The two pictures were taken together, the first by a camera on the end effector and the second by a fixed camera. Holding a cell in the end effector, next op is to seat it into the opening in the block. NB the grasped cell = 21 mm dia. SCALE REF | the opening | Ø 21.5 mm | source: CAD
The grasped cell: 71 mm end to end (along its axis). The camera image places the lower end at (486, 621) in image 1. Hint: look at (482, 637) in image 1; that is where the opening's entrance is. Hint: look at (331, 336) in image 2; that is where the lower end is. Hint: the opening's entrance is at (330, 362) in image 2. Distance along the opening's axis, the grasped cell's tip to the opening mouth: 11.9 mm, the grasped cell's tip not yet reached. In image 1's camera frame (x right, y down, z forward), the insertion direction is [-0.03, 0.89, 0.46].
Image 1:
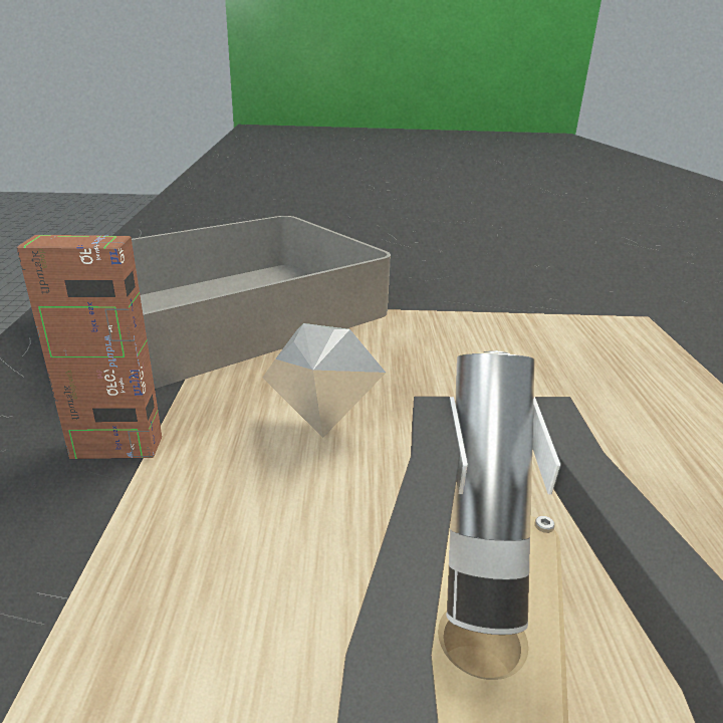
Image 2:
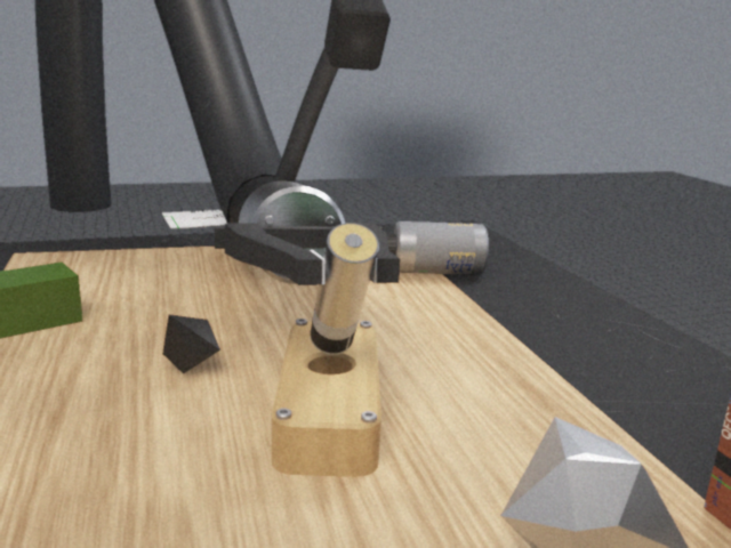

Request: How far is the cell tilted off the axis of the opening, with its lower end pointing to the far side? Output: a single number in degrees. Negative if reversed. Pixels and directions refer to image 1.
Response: -33
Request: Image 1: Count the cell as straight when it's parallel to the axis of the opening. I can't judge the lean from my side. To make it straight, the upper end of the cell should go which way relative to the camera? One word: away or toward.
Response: toward
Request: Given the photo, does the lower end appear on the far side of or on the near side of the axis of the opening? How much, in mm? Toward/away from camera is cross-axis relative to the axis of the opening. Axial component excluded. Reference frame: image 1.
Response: 4.3 mm to the near side
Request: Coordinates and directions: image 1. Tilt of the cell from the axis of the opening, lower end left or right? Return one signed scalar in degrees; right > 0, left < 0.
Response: 9
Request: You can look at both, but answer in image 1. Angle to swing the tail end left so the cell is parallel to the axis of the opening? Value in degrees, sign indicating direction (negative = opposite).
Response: -9
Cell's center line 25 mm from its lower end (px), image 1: (489, 524)
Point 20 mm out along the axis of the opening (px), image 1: (492, 587)
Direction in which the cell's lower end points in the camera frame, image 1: [-0.06, 0.99, -0.11]
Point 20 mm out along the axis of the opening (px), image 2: (331, 324)
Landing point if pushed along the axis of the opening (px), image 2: (330, 358)
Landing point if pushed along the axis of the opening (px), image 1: (480, 650)
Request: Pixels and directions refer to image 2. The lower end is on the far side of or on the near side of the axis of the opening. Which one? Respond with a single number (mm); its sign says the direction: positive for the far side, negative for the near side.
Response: 4.3
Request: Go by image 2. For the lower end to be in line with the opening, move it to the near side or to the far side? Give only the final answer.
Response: Near side
